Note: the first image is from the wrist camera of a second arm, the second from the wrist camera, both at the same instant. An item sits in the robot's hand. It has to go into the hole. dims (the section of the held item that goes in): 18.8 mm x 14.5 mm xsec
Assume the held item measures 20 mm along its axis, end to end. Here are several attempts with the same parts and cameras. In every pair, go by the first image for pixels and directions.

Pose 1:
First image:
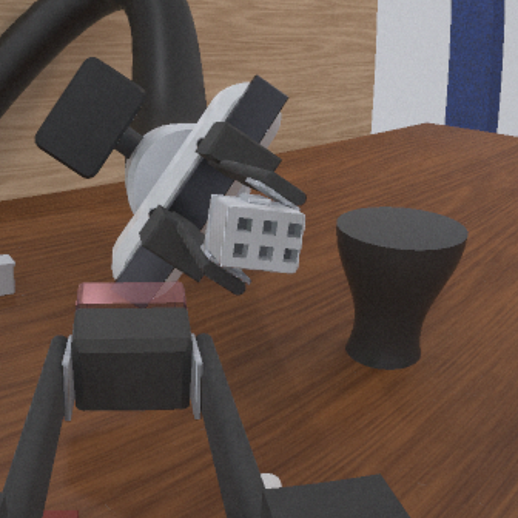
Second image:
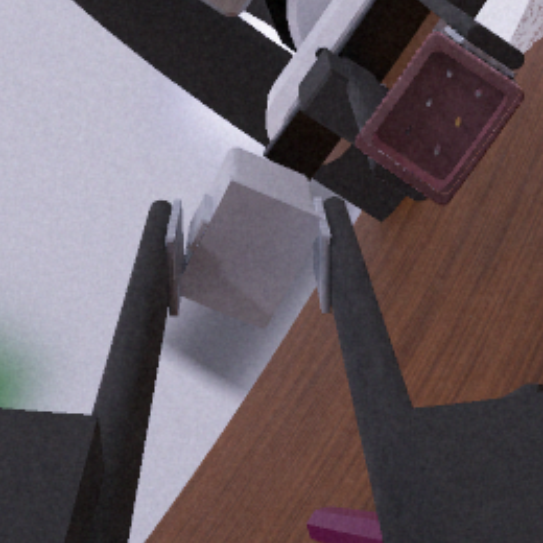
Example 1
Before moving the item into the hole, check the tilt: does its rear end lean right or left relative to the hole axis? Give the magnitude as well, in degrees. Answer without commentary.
left, 5°

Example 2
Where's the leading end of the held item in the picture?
[263, 240]

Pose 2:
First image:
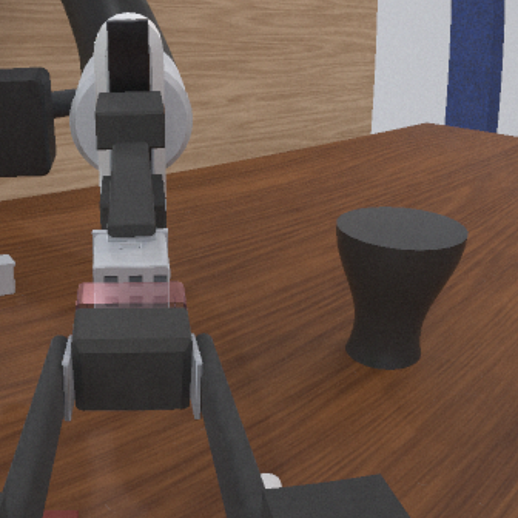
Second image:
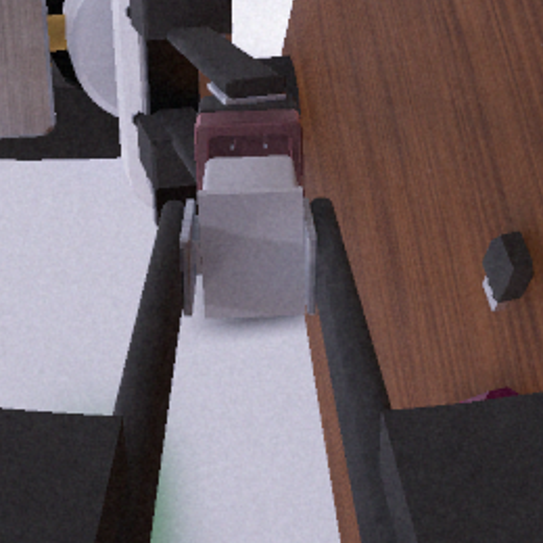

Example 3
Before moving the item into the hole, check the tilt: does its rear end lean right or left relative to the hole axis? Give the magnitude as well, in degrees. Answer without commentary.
0°

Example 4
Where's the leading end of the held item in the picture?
[131, 291]
